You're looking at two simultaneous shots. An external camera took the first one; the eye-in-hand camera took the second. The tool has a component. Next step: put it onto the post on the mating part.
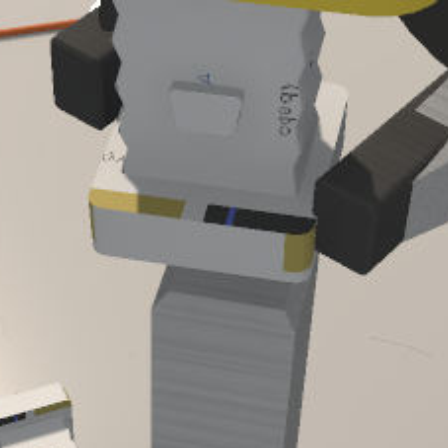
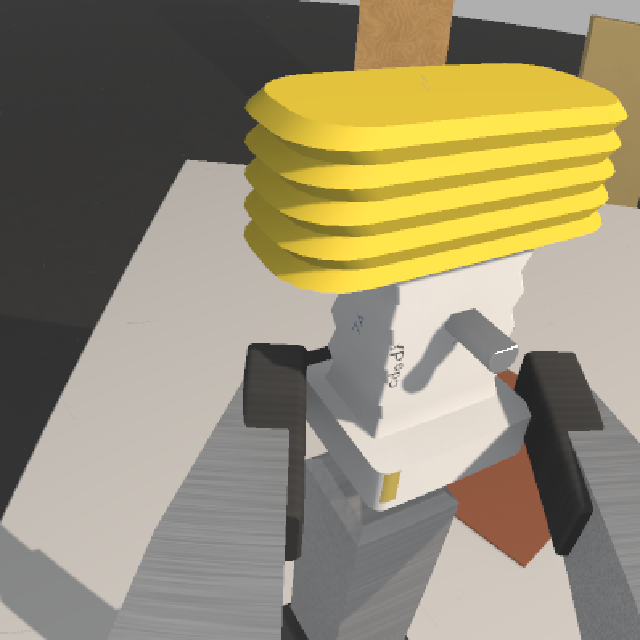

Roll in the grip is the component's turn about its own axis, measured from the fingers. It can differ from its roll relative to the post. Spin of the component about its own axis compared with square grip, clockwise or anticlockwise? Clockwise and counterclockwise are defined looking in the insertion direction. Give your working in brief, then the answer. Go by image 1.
Across its lower end, its midline runs from [116, 180] to [327, 208]
Square in the fingers, that would run from [139, 149] to [307, 241]
So it's rolled about 27° anticlockwise
Answer: anticlockwise
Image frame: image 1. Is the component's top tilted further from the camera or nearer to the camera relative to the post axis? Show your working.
Lower end at [220, 194]
20 mm back along its center line: [221, 63]
If it were straight, that would be at [227, 56]
The difference has a component of 6.1 px nearer to the camera
At about 5.06 px/mm, that's 6.1 / 5.06 = 1.2 mm
Its top leans asin(1.2 / 20) = 3° that way, so its lower end points further from the camera
Answer: nearer
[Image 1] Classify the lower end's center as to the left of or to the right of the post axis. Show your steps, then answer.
Lower end at [220, 194], post at [238, 261]
Gap along the axis ≈ 11.1 mm
Pushed straight on, it lands at [218, 261]
Its miss has a component of 20.4 px to the left
Scale that way ≈ 7.44 px/mm
Offset = 20.4 / 7.44 = 2.7 mm
Answer: left
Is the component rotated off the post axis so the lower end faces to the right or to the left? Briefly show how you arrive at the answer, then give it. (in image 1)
Lower end at [220, 194]
20 mm back along its center line: [221, 63]
If it were straight, that would be at [227, 56]
The difference has a component of 5.5 px to the left
At about 8.53 px/mm, that's 5.5 / 8.53 = 0.6 mm
Its top leans asin(0.6 / 20) = 2° that way, so its lower end points to the right
Answer: right
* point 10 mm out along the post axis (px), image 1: [241, 202]
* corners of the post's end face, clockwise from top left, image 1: [195, 216], [305, 233], [284, 310], [169, 290]
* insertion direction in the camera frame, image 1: [0.01, 0.59, 0.81]
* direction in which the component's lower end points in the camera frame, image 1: [0.04, 0.54, 0.84]
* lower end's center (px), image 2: [404, 424]
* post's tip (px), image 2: [382, 475]
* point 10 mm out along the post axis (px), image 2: [390, 436]
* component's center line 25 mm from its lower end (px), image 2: [428, 292]
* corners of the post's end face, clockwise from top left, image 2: [320, 457], [397, 430], [445, 492], [364, 526]
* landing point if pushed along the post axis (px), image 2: [394, 467]
